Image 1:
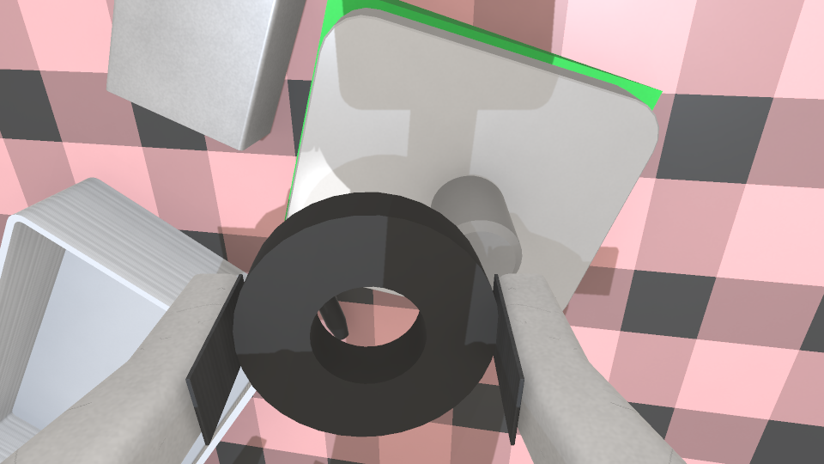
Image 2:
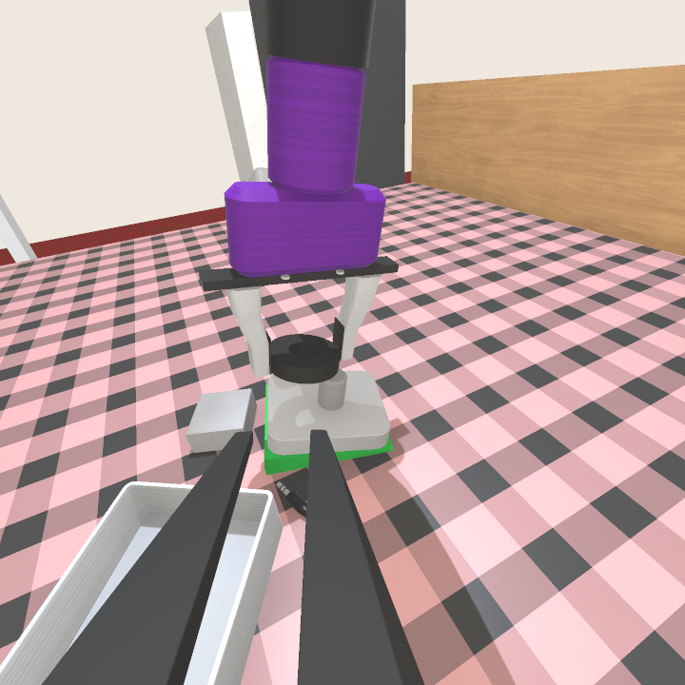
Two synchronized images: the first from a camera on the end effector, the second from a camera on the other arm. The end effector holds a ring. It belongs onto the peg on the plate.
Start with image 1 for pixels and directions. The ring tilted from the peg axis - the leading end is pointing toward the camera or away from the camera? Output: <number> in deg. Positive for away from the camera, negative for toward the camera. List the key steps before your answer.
Leading end at [368, 303]
10 mm back along its center line: [368, 331]
If it were straight, that would be at [364, 335]
The difference has a component of 4.0 px toward the camera
At about 4.0 px/mm, that's 4.0 / 4.0 = 1.0 mm
Its back end leans asin(1.0 / 10) = 6° that way, so its leading end points away from the camera
Answer: 6
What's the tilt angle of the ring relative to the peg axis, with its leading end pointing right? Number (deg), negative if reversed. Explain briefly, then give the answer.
Leading end at [368, 303]
10 mm back along its center line: [368, 331]
If it were straight, that would be at [364, 335]
The difference has a component of 4.5 px right
At about 5.15 px/mm, that's 4.5 / 5.15 = 0.9 mm
Its back end leans asin(0.9 / 10) = 5° that way, so its leading end points left
Answer: -5
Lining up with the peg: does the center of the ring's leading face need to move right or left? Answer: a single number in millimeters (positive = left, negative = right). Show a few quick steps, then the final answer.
Leading end at [368, 303], peg at [478, 263]
Gap along the axis ≈ 14.8 mm
Pushed straight on, it lands at [373, 264]
Its miss has a component of 105.4 px left
Scale that way ≈ 4.24 px/mm
Offset = 105.4 / 4.24 = 24.9 mm
Answer: -24.9
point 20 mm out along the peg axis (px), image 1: [489, 318]
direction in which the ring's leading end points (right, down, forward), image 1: [-0.08, -0.40, 0.91]
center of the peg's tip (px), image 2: [333, 374]
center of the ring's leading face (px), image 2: [303, 364]
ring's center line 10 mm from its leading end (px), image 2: [304, 352]
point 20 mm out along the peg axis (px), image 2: [335, 352]
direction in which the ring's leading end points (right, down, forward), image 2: [-0.13, 0.90, 0.42]
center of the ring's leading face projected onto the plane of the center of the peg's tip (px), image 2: [302, 381]
